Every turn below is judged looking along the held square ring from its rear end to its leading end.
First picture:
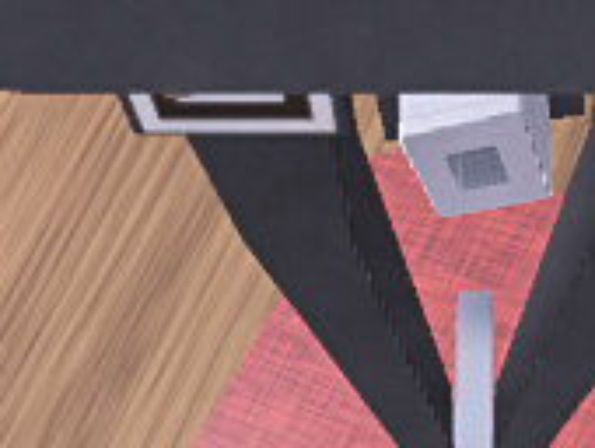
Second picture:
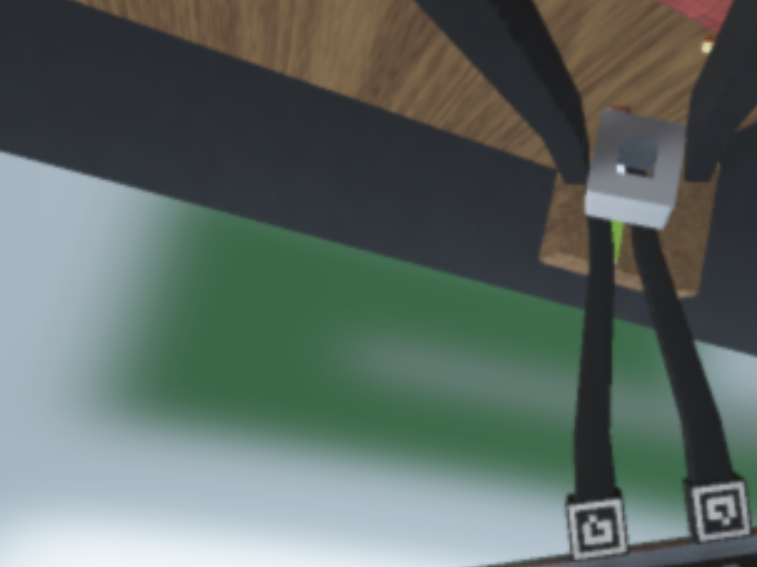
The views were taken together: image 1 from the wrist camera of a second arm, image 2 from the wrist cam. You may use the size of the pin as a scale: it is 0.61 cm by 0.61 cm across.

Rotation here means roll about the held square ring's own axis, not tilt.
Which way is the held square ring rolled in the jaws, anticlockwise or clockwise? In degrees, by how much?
11° clockwise
